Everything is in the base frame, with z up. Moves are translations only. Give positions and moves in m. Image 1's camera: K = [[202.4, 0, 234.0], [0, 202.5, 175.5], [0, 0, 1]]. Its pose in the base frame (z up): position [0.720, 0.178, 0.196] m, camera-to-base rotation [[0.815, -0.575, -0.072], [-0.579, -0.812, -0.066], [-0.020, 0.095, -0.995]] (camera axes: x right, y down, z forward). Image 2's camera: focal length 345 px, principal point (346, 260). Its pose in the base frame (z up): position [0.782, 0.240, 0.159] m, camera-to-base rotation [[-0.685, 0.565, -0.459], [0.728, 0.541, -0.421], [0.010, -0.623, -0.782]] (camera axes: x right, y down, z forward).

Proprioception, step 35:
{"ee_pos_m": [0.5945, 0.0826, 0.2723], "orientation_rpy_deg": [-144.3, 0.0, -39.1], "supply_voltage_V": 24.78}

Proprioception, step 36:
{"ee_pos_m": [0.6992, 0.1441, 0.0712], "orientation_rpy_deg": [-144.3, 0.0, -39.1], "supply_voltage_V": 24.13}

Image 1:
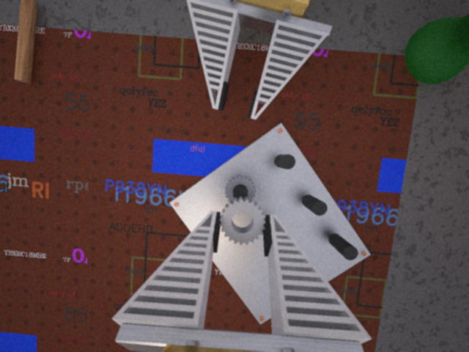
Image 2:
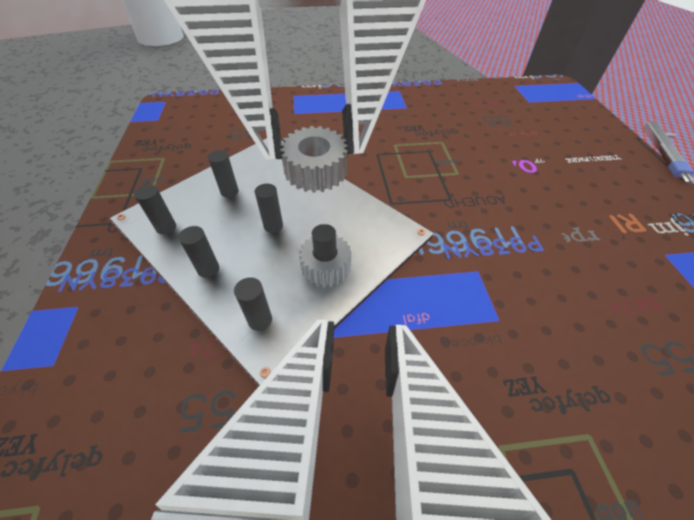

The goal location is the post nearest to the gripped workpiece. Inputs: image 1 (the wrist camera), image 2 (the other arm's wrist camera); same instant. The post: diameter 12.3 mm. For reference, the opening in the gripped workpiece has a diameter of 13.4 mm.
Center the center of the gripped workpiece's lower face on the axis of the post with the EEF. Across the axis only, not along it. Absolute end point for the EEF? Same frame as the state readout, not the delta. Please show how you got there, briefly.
Now at [0.6992, 0.1441, 0.0712]
Move by [0.0047, 0.0081, 0.0000]
x: 0.6992 + 0.0047 = 0.7039
y: 0.1441 + 0.0081 = 0.1522
z: 0.0712 + 0.0000 = 0.0712
Answer: [0.7039, 0.1522, 0.0712]

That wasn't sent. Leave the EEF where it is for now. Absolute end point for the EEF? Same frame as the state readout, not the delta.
[0.6992, 0.1441, 0.0712]
